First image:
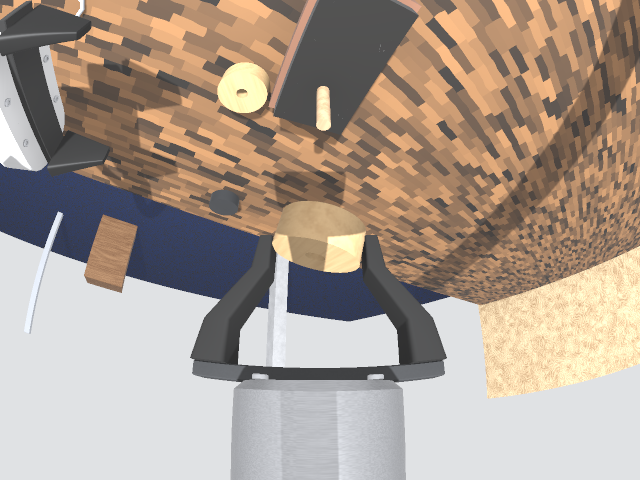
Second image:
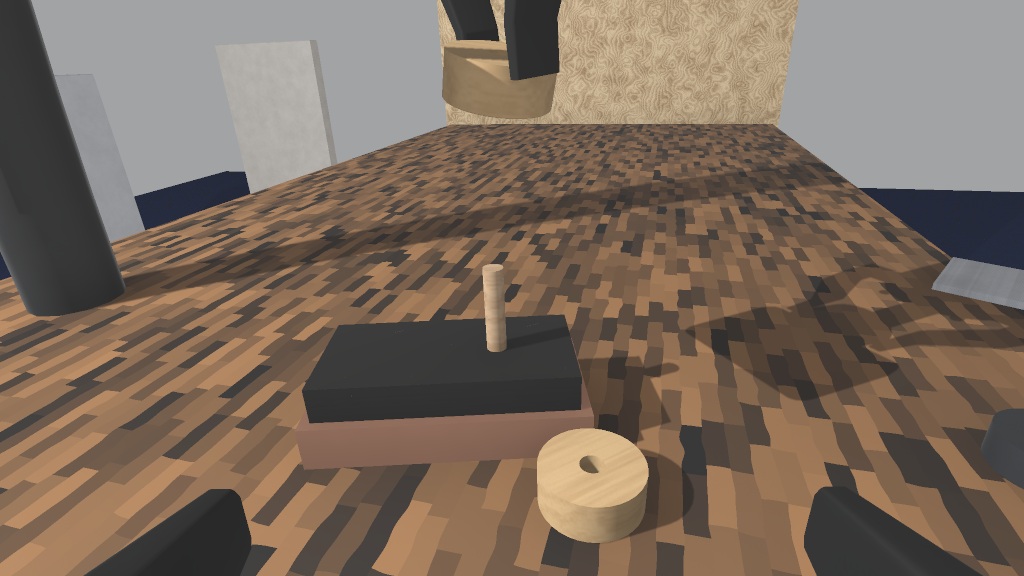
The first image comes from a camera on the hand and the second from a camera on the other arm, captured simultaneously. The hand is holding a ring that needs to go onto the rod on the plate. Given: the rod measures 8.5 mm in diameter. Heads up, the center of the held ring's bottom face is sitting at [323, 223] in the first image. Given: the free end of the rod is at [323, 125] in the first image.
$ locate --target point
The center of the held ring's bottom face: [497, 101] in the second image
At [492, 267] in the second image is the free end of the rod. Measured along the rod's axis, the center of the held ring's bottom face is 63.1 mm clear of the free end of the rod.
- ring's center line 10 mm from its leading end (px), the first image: [318, 243]
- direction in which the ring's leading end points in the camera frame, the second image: [-0.12, 0.82, 0.57]

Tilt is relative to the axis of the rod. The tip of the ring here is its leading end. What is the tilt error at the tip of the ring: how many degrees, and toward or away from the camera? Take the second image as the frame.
11° away from the camera

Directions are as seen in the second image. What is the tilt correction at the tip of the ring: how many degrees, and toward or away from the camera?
11° toward the camera
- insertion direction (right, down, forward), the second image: [0.03, 0.91, 0.41]

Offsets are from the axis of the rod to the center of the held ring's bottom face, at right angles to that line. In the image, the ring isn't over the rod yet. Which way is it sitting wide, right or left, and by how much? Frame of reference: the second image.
Right, 4.6 mm

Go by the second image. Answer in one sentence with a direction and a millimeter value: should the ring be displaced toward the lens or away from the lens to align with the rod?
It should be displaced 1.3 mm toward the lens.

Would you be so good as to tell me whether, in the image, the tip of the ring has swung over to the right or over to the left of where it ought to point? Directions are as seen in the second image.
It has swung 8° over to the left.
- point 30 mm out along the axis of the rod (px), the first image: [324, 162]
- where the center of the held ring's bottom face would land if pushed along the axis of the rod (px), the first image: [322, 131]
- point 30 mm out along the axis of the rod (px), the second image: [488, 194]
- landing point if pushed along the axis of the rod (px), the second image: [504, 265]
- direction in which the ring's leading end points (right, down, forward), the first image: [0.23, -0.90, 0.38]

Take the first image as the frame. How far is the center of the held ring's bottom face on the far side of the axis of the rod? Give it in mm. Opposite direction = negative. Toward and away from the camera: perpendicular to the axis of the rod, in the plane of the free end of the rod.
+4.8

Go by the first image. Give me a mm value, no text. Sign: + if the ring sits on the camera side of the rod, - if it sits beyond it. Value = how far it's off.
-4.8
